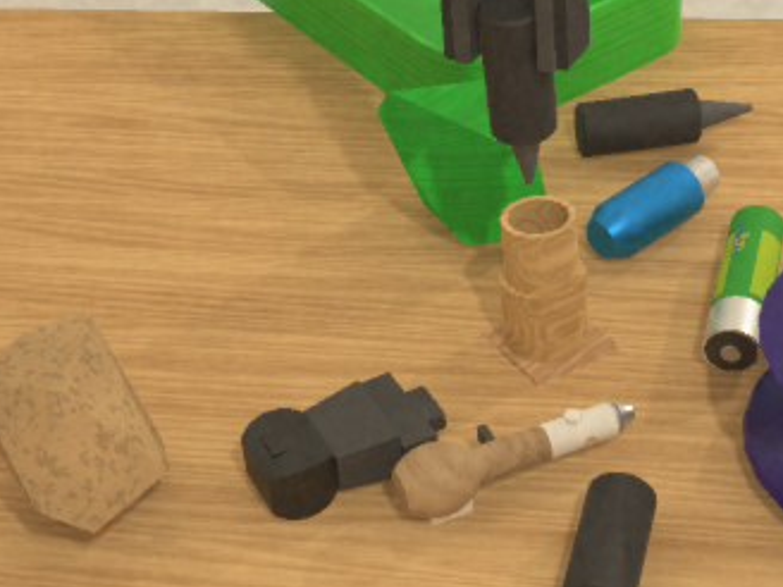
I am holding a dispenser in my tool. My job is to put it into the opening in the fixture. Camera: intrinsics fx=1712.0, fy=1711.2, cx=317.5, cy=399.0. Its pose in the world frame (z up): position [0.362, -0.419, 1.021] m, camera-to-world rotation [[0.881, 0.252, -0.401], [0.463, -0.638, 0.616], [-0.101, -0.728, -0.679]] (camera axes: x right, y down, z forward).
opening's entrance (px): [538, 216]
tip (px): [529, 183]
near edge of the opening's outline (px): [539, 233]
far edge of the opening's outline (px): [537, 199]
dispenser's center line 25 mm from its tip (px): [523, 116]
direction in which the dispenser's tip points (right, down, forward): [0.16, 0.70, 0.69]
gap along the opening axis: 11.4 mm
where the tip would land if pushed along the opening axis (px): [531, 214]
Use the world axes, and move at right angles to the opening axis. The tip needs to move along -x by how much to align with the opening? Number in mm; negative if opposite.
-2.4
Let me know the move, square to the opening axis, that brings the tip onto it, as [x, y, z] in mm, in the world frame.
[2.4, -0.6, 0.2]
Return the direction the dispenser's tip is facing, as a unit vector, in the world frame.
[0.04, 0.05, -1.00]
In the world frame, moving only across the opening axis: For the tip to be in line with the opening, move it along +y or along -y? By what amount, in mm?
-y, 0.6 mm
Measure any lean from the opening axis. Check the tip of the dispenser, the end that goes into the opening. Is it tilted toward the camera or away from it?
Away from it
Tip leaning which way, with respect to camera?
Away from the camera.
